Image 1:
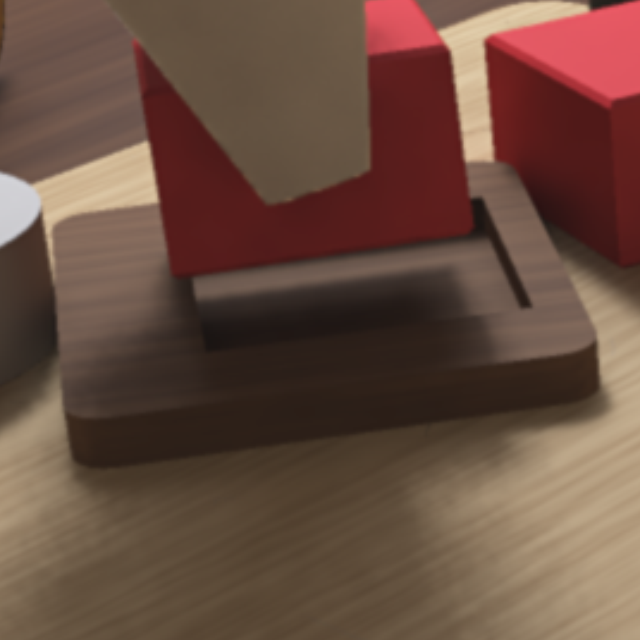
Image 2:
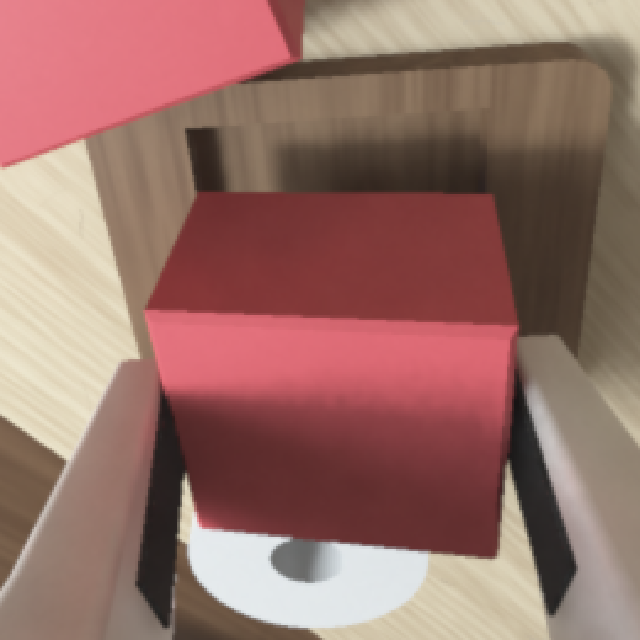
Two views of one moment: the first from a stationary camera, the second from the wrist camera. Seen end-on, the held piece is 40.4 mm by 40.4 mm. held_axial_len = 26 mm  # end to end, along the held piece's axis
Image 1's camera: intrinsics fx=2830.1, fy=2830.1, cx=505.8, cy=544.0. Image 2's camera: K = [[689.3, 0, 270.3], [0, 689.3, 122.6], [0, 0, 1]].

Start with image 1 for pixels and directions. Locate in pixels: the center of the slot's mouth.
x=351, y=270
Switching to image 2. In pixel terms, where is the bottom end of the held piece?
x=347, y=299
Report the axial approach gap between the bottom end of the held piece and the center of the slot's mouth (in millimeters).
8.0 mm
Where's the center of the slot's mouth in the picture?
x=342, y=242
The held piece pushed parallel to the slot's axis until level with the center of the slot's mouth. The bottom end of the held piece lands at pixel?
x=344, y=266
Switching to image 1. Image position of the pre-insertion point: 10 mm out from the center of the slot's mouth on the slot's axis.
x=344, y=203
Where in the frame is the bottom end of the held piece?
x=311, y=221
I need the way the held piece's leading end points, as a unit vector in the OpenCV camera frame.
[0.12, 0.92, 0.36]
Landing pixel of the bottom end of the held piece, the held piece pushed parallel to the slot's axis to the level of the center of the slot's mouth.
x=317, y=275
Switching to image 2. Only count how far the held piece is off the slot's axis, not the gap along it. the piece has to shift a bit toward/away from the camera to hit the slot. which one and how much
toward, 4.8 mm
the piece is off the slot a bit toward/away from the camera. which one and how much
away, 4.8 mm
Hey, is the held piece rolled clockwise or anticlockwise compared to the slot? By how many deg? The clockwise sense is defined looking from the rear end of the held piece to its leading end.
0°
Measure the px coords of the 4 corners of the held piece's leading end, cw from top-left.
x=206, y=193, x=484, y=196, x=474, y=395, x=239, y=380
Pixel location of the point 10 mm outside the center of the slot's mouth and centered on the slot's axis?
x=344, y=283
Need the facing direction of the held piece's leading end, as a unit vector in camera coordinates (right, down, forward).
[0.16, -0.48, 0.86]
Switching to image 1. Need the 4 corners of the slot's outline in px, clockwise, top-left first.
x=184, y=235, x=482, y=196, x=533, y=307, x=205, y=352
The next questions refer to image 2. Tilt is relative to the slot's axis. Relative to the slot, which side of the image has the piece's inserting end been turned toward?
Right
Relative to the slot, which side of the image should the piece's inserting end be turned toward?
Left
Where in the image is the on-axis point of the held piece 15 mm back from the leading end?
x=339, y=378
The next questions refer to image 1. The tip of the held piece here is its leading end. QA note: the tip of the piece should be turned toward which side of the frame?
Left
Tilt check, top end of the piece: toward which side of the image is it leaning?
Left
